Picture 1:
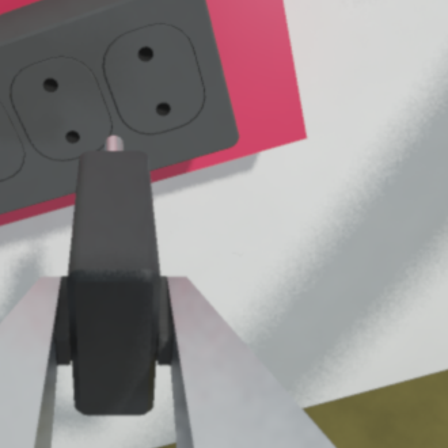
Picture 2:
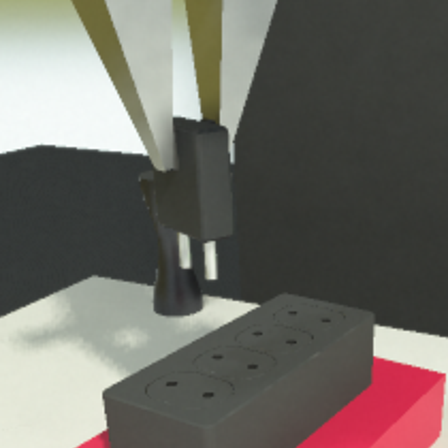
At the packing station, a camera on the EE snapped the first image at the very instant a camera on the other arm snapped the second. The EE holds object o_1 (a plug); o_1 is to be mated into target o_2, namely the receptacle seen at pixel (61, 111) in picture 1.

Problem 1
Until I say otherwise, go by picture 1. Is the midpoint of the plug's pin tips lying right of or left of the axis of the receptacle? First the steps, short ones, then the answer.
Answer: Tip at (114, 176), receptacle at (61, 111)
Gap along the axis ≈ 44.8 mm
Pushed straight in, it lands at (114, 102)
Its miss has a component of 51.0 px right
Scale that way ≈ 3.16 px/mm
Offset = 51.0 / 3.16 = 16.1 mm
Final answer: Right

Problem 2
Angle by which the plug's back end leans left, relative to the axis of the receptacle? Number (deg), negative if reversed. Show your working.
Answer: Tip at (114, 176)
50 mm back along its center line: (114, 326)
If it were straight, that would be at (114, 326)
The difference has a component of 0.0 px left
At about 5.73 px/mm, that's 0.0 / 5.73 = 0.0 mm
Its back end leans asin(0.0 / 50) = 0° that way
Final answer: 0

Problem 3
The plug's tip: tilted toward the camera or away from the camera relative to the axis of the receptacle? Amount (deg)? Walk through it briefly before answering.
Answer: Tip at (114, 176)
50 mm back along its center line: (114, 326)
If it were straight, that would be at (114, 326)
The difference has a component of 0.0 px away from the camera
At about 4.1 px/mm, that's 0.0 / 4.1 = 0.0 mm
Its back end leans asin(0.0 / 50) = 0° that way
Final answer: 0°

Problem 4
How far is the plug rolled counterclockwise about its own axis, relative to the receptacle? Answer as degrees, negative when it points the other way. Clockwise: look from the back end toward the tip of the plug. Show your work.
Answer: Across its tip, its midline runs from (105, 176) to (122, 176)
Matched to the receptacle, that would run from (106, 179) to (122, 174)
So it's rolled about 19° clockwise
Final answer: -19

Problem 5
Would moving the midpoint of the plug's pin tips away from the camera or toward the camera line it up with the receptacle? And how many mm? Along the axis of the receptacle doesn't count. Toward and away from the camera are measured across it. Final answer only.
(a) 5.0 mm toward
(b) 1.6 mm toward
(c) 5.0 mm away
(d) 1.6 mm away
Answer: c

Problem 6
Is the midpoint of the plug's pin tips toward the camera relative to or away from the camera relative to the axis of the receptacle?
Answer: Toward
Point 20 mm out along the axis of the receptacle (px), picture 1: (56, 141)
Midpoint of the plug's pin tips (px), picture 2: (198, 273)
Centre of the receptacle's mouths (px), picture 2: (235, 361)
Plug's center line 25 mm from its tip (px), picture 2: (193, 209)
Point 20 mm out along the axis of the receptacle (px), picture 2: (232, 319)
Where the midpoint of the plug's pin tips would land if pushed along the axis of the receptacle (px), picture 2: (206, 375)
